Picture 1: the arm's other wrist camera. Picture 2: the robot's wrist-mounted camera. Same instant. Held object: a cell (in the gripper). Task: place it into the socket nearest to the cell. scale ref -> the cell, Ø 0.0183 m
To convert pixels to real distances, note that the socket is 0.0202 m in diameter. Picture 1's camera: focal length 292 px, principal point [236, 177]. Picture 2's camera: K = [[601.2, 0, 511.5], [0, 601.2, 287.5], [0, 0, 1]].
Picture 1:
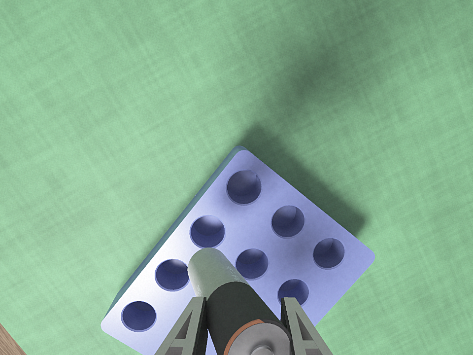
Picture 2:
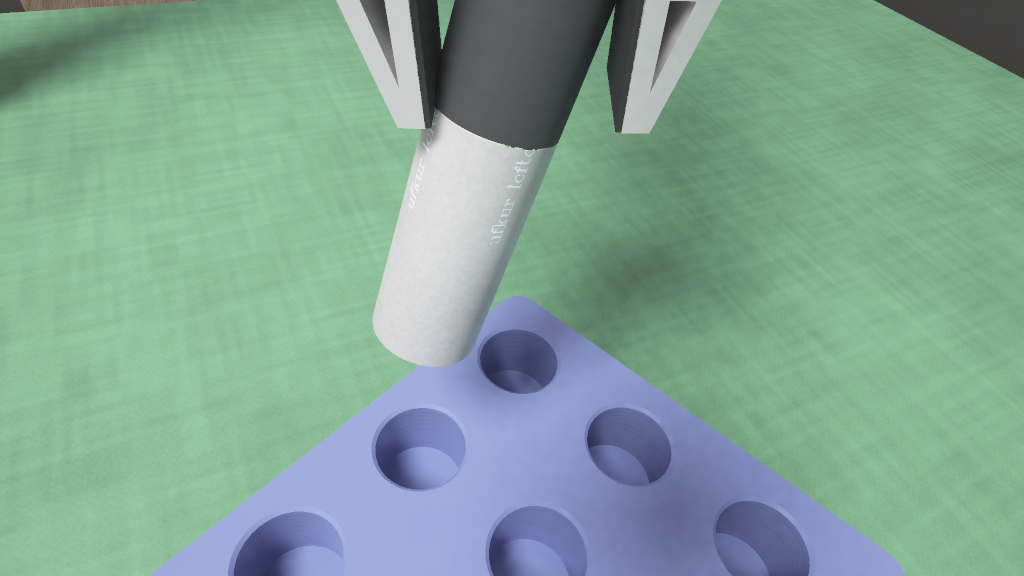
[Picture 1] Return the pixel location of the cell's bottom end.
[207, 267]
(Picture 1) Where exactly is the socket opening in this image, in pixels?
[207, 232]
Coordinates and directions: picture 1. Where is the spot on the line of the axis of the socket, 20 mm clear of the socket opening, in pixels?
[207, 246]
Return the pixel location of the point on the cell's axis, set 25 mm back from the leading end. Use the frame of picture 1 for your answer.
[220, 289]
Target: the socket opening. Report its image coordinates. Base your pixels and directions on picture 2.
[421, 444]
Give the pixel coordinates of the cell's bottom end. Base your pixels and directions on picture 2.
[424, 328]
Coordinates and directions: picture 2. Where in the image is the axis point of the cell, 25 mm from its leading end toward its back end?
[464, 211]
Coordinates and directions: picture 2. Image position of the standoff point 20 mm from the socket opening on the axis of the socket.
[421, 395]
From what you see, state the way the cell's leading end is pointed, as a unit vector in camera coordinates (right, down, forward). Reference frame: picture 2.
[-0.32, 0.75, 0.58]
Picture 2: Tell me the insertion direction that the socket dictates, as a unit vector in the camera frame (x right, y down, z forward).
[-0.11, 0.68, 0.72]
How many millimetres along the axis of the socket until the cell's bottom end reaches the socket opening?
41.4 mm
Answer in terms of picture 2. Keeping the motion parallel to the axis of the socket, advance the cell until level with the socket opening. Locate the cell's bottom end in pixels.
[423, 445]
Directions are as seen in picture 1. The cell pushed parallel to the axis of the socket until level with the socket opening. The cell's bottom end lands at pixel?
[208, 232]
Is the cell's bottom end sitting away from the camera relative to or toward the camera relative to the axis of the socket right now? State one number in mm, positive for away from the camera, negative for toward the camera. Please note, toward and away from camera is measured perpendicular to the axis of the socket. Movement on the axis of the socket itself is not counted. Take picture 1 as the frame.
0.1
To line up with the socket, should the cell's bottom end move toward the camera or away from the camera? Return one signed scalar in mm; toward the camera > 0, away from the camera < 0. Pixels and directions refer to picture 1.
0.1
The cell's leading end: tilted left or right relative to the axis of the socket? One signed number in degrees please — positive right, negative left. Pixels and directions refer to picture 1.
-12
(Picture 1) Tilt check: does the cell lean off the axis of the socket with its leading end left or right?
Left
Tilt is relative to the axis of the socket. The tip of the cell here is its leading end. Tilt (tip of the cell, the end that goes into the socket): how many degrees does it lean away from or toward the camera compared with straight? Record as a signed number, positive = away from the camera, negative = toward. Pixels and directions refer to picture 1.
9°
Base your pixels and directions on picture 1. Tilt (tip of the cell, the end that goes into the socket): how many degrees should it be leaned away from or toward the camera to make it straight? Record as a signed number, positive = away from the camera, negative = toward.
-9°
